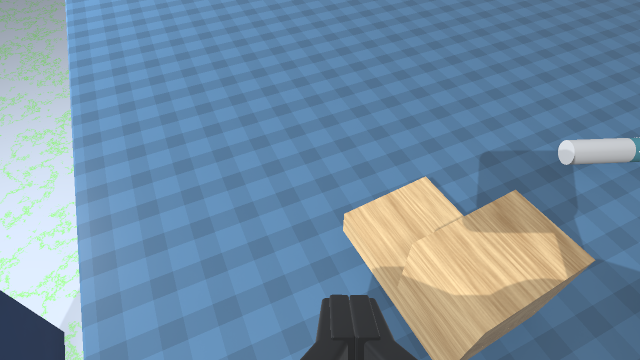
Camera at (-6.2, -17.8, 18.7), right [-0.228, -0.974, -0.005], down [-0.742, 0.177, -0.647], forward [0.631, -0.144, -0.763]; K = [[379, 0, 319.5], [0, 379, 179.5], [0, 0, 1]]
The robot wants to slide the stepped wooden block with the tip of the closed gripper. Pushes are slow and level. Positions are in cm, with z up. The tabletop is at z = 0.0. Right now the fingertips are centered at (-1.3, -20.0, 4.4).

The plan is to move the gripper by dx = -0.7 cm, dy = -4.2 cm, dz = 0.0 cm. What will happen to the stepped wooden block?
It slides, and turns counterclockwise by about 15° (seen from above).

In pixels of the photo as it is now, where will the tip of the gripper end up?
(459, 310)

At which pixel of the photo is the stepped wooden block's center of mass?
(457, 268)

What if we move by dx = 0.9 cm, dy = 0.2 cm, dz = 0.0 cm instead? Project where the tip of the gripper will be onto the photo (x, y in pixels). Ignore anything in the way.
(336, 296)

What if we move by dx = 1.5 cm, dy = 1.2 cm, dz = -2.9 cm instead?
(311, 316)

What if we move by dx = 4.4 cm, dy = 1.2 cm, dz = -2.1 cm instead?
(298, 252)
